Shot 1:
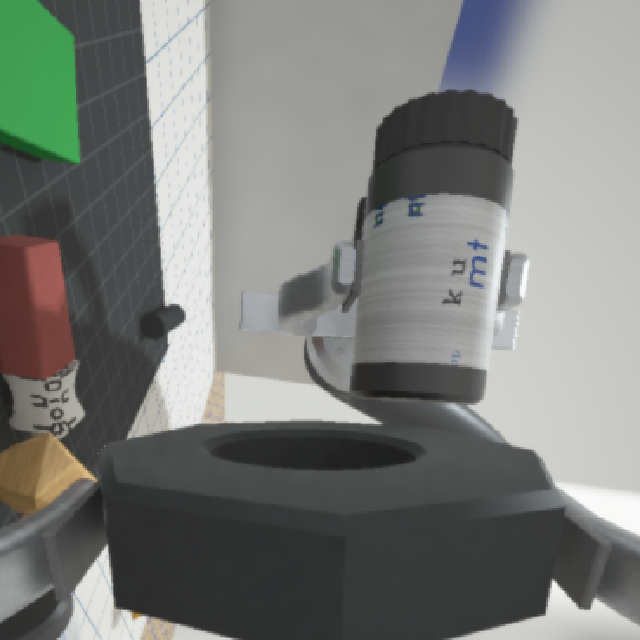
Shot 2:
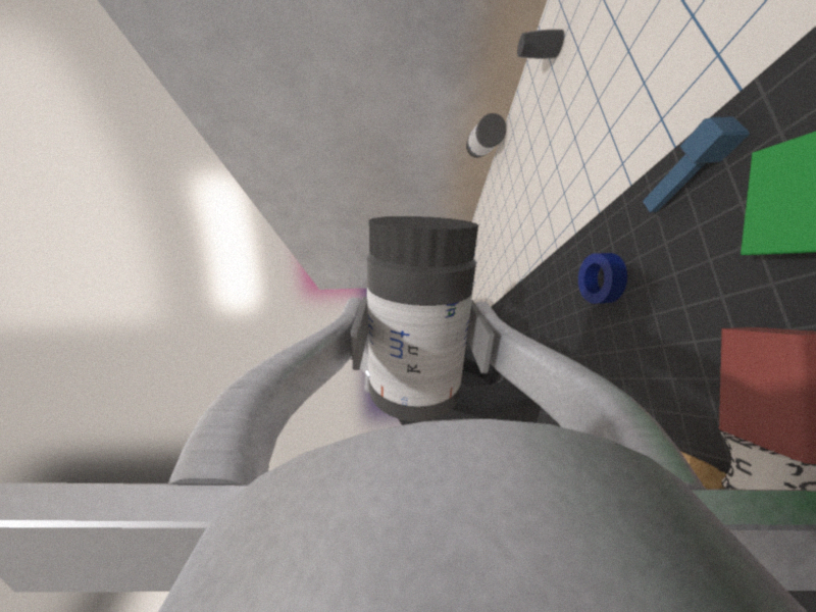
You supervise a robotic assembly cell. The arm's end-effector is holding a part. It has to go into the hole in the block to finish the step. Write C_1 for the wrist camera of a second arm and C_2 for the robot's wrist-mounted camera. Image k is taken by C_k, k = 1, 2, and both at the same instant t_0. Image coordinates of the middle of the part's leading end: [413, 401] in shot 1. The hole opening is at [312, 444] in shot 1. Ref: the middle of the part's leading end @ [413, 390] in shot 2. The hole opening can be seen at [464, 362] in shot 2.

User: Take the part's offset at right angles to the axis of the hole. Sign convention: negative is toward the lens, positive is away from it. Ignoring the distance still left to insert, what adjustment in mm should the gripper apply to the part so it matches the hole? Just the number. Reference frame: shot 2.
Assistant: 53
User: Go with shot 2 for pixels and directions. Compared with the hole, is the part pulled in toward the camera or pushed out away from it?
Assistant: Pulled in
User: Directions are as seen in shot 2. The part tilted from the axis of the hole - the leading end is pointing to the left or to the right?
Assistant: Right
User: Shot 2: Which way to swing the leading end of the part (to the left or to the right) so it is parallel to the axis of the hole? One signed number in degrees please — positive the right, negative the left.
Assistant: -2
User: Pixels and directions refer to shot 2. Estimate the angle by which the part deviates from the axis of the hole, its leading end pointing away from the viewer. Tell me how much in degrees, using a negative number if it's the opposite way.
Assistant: 6
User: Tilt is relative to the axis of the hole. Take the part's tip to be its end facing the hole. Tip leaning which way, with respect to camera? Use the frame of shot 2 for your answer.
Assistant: Away from the camera.
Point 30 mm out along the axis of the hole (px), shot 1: [316, 314]
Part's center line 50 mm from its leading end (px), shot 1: [431, 239]
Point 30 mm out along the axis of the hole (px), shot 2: [470, 319]
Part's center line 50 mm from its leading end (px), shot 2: [419, 295]
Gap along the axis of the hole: 7 mm
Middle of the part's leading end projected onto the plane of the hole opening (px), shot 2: [412, 402]
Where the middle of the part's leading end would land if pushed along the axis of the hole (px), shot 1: [411, 422]
